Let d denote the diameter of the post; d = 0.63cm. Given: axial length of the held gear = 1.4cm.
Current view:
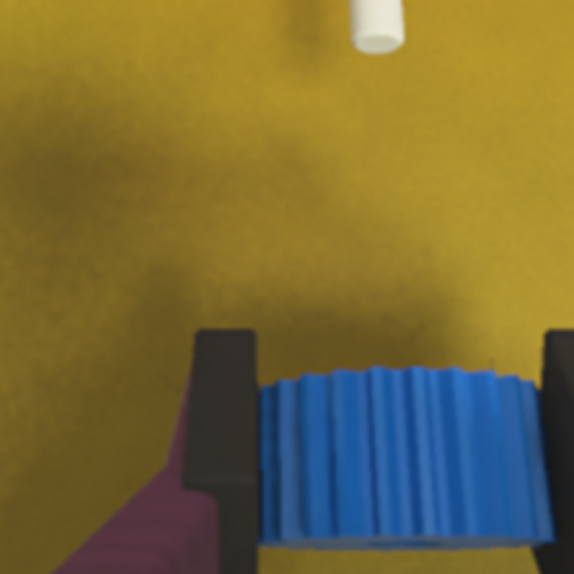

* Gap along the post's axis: 38.6 mm
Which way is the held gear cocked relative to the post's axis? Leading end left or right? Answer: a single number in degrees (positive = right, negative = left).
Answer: 0.0
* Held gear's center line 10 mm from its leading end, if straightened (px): (402, 500)
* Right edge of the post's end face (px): (399, 43)
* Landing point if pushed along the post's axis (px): (373, 56)
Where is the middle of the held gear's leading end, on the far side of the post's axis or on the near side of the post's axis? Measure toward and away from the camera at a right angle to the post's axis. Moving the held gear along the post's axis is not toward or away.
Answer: Far side
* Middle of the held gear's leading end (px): (395, 393)
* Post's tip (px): (377, 44)
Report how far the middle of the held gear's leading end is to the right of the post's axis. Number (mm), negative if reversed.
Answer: -0.6
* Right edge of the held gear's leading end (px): (523, 390)
